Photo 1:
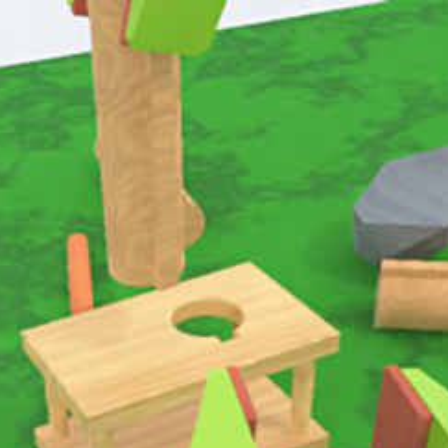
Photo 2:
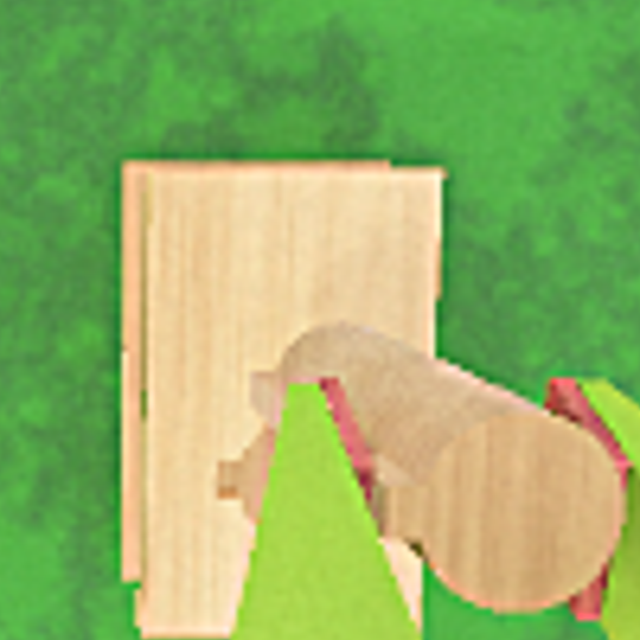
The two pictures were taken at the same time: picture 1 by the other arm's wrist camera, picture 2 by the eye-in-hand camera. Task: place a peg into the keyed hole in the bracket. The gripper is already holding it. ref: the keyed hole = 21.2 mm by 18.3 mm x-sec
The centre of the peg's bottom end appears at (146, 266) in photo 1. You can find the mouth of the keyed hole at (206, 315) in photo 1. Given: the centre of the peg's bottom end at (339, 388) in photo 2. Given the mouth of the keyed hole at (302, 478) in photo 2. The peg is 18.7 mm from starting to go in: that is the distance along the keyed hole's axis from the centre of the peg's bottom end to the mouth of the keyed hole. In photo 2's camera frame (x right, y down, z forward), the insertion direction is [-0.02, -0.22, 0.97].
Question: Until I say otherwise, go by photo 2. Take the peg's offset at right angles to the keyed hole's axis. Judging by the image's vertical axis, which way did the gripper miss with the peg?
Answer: Up
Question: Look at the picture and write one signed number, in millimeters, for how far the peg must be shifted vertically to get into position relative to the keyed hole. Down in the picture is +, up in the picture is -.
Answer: +16 mm
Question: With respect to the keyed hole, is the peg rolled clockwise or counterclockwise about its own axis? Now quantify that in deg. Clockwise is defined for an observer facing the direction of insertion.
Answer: 0.0°
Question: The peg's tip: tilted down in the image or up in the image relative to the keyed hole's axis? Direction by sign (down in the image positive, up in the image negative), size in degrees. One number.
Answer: 1.0
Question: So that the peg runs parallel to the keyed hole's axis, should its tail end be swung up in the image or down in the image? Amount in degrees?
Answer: down, 1.0°
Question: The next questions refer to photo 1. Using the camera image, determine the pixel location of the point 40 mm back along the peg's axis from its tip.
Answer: (137, 101)
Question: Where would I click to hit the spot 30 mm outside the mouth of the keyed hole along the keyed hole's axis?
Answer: (207, 206)
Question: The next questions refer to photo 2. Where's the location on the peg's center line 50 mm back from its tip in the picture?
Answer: (434, 454)
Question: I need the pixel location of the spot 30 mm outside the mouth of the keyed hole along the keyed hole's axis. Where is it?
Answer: (347, 526)
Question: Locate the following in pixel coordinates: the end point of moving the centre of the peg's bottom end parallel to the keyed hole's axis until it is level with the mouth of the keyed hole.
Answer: (312, 368)
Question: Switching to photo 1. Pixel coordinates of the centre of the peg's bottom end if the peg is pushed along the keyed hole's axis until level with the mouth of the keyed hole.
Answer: (149, 332)
